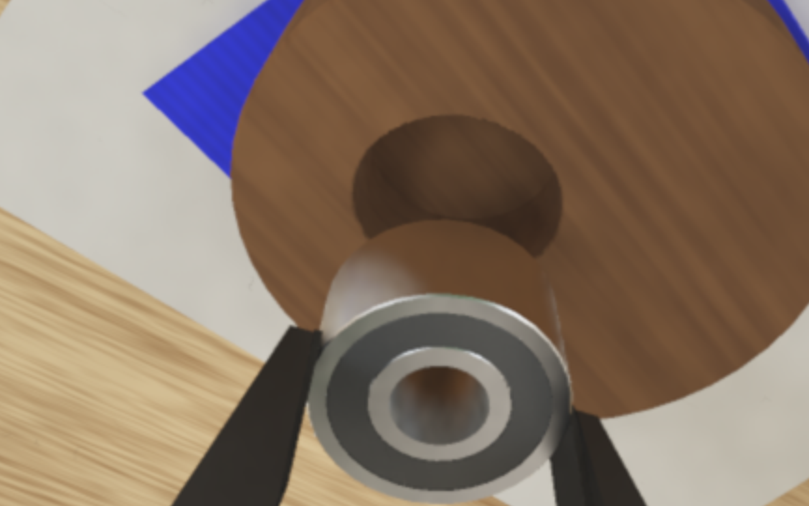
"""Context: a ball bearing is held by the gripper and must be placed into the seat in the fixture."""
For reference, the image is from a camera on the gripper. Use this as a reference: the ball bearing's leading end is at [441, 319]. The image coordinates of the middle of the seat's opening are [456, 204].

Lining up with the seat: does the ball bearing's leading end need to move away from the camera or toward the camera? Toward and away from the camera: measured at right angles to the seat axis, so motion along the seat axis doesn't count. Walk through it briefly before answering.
Leading end at [441, 319], seat at [456, 204]
Gap along the axis ≈ 23.8 mm
Pushed straight in, it lands at [452, 232]
Its miss has a component of 28.0 px away from the camera
Scale that way ≈ 3.68 px/mm
Offset = 28.0 / 3.68 = 7.6 mm
Answer: toward

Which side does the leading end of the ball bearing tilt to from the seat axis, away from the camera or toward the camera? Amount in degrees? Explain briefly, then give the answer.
If it were straight, the ball bearing would be seen about 48° from end-on
It's seen about 39° from end-on
Its back end leans 48 - 39 = 9° toward the camera, so its leading end points away from the camera
Answer: away, 9°

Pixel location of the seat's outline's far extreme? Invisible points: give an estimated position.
[446, 281]

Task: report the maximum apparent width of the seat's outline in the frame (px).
210 px

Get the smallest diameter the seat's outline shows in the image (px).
163 px

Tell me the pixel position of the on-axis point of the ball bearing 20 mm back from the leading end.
[439, 401]

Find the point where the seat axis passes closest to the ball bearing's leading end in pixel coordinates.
[445, 290]

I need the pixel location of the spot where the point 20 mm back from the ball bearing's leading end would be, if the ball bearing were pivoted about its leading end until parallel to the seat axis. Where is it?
[429, 414]

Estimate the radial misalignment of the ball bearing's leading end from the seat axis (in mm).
7.6 mm
